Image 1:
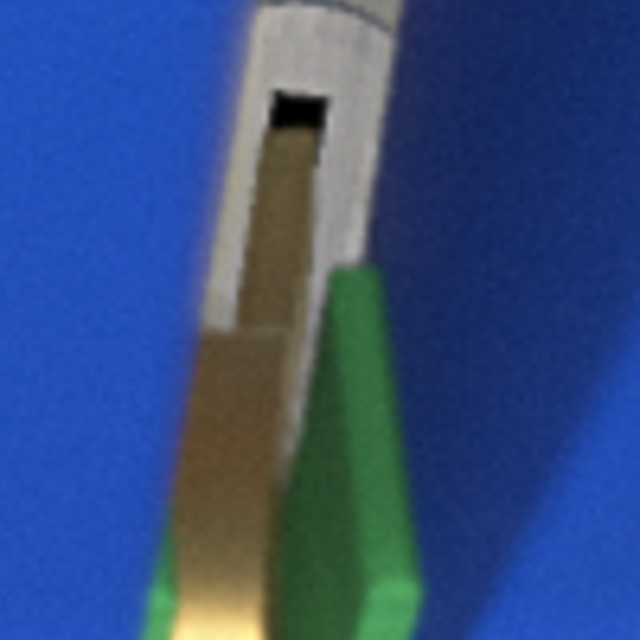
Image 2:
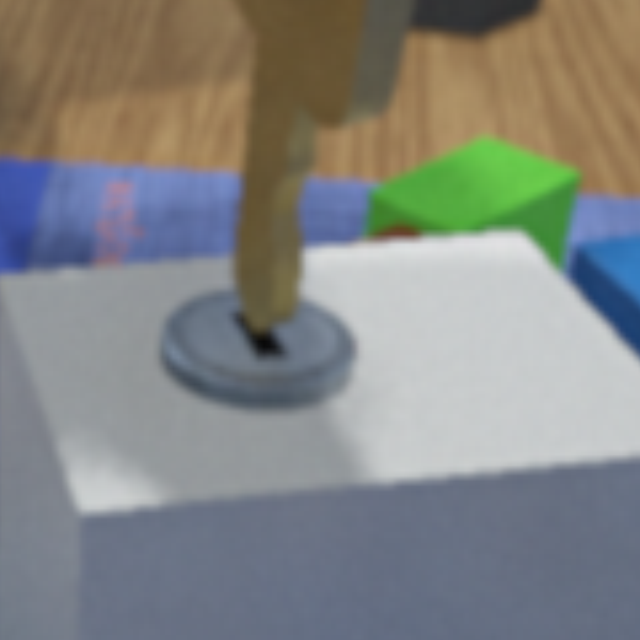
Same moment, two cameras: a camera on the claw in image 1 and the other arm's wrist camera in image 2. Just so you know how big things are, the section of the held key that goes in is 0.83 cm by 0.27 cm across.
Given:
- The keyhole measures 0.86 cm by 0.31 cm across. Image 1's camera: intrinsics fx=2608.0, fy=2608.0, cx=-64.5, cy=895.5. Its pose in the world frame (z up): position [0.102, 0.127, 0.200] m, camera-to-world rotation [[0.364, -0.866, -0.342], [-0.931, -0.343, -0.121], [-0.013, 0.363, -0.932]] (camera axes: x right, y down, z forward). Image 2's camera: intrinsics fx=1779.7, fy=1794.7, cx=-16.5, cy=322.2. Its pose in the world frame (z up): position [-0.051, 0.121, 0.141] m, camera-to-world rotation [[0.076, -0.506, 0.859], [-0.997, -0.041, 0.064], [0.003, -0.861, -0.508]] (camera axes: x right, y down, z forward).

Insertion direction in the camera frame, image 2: [0.00, 0.86, 0.51]

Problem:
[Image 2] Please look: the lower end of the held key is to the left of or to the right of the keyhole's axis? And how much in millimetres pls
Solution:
0 mm
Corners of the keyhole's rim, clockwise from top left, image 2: [230, 312], [261, 310], [289, 356], [257, 359]
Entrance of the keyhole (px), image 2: [259, 334]
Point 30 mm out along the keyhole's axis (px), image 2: [287, 31]
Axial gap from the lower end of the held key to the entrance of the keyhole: 2 mm
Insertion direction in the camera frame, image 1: [0.01, -0.36, 0.93]

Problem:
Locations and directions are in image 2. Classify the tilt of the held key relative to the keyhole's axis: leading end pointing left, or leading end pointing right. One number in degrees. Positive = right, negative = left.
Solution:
-1.2
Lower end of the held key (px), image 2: [260, 318]
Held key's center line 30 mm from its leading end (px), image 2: [290, 85]
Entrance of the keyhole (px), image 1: [287, 176]
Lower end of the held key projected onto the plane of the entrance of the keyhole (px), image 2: [259, 334]
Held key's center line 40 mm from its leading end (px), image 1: [235, 606]
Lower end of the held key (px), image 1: [291, 180]

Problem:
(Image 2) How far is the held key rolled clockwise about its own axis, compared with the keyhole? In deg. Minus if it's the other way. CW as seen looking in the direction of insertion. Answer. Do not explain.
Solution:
-9.4

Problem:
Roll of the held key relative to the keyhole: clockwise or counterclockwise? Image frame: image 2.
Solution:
Counterclockwise
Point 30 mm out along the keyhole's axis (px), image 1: [366, 250]

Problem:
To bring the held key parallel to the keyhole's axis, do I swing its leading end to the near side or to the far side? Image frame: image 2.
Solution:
Near side

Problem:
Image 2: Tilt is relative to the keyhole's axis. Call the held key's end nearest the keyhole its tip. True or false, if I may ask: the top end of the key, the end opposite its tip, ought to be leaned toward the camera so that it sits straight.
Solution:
False
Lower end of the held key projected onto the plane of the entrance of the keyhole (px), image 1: [287, 177]
